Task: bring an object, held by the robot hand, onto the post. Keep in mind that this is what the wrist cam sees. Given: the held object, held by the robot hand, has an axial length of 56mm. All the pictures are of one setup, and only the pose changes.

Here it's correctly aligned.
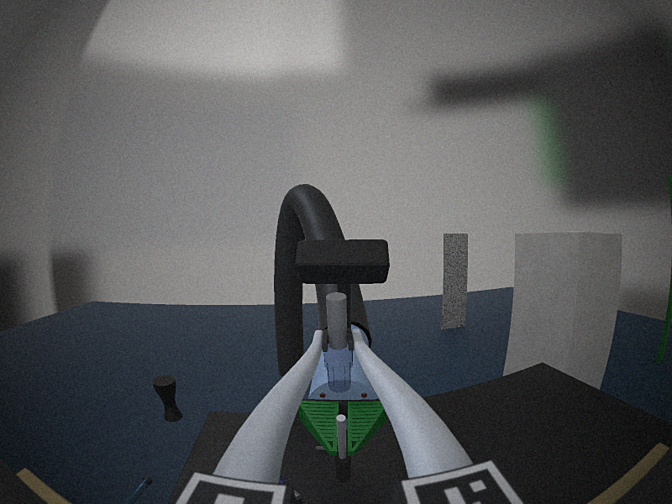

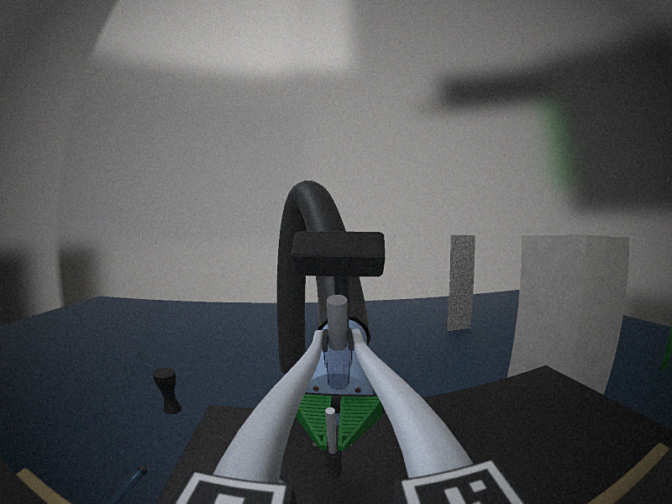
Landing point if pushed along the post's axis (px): (339, 407)

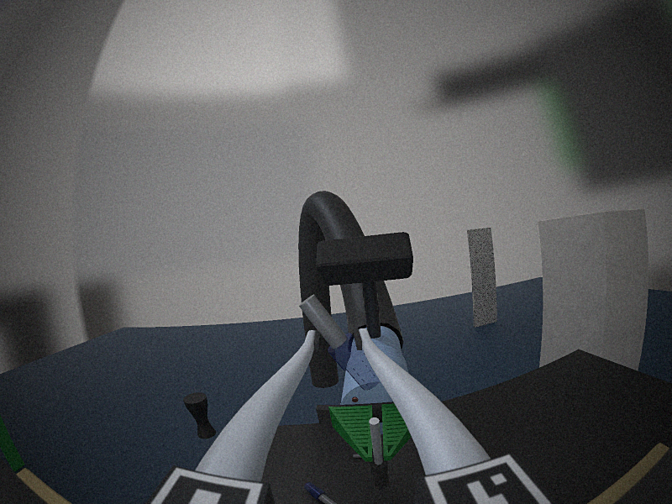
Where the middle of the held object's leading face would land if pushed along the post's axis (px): (376, 418)

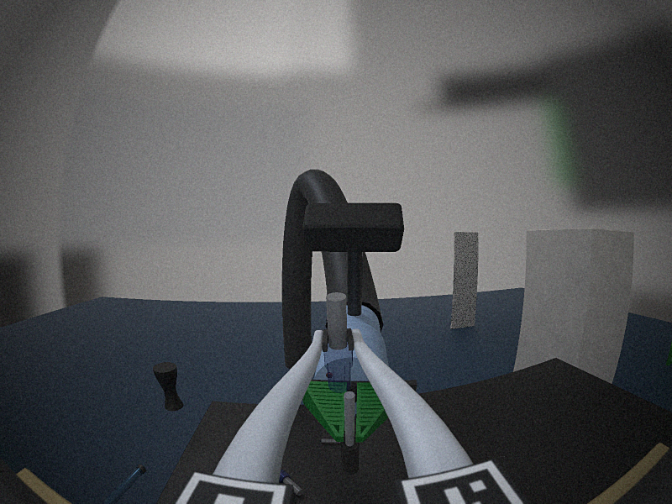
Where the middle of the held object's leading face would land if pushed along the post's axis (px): (339, 386)

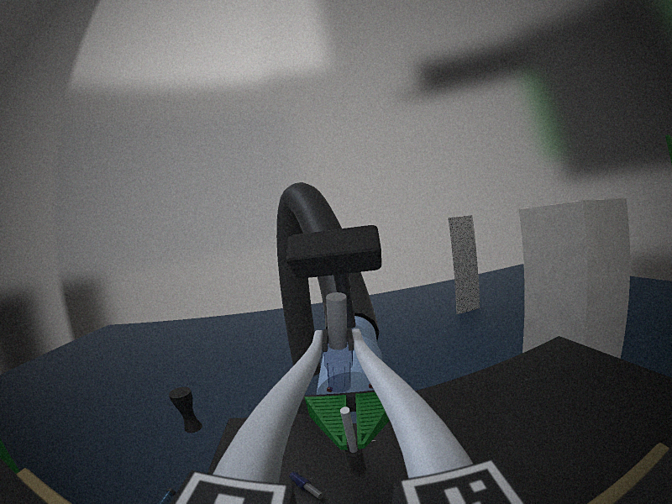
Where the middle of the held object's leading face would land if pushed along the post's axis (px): (345, 410)

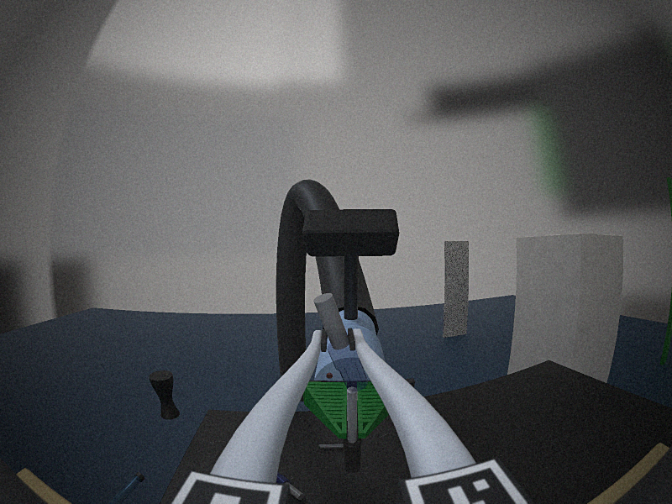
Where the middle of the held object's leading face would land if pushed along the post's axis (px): (357, 389)

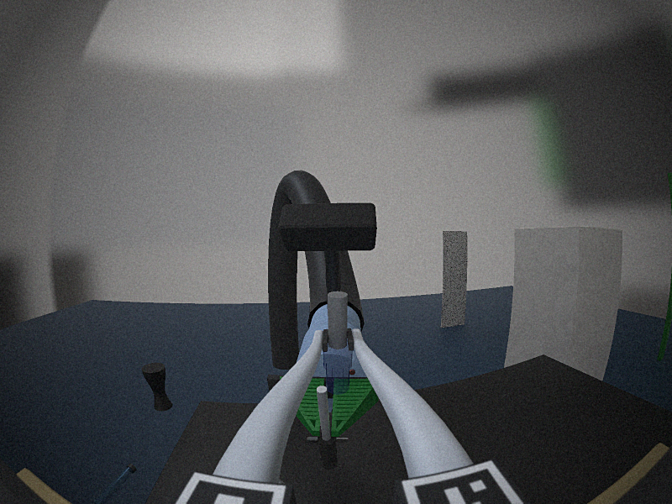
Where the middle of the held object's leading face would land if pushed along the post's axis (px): (337, 389)

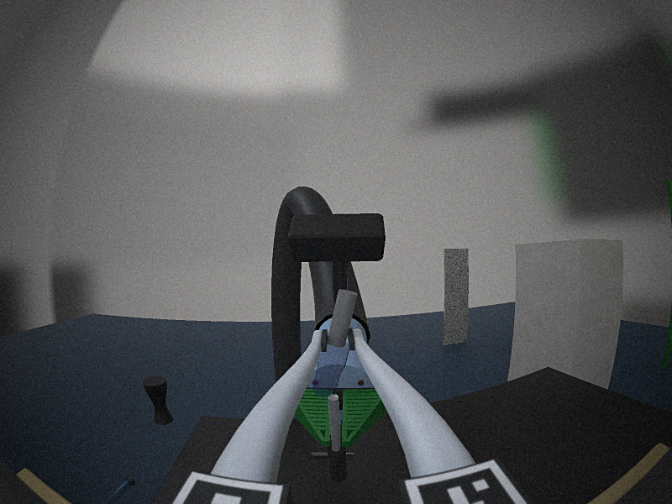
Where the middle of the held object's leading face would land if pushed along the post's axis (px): (324, 399)
